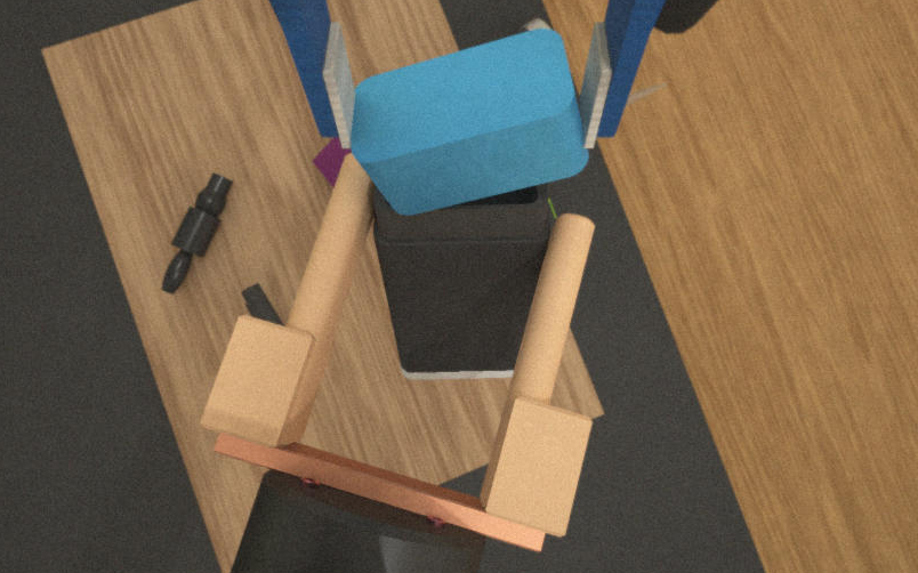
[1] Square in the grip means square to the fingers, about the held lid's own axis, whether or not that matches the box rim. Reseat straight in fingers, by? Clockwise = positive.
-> +6°

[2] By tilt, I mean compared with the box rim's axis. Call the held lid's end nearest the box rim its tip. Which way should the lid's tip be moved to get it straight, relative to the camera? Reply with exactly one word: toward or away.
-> toward

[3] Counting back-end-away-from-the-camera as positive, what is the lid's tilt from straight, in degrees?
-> -6 degrees

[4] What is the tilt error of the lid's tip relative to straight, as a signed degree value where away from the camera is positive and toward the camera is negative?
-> +6°

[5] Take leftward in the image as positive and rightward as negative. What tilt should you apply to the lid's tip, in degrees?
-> 16°

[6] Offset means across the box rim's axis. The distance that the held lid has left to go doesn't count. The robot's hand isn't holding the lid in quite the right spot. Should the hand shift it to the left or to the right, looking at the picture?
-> It should shift it to the left.

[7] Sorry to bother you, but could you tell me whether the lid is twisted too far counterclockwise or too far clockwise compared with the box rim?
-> Counterclockwise
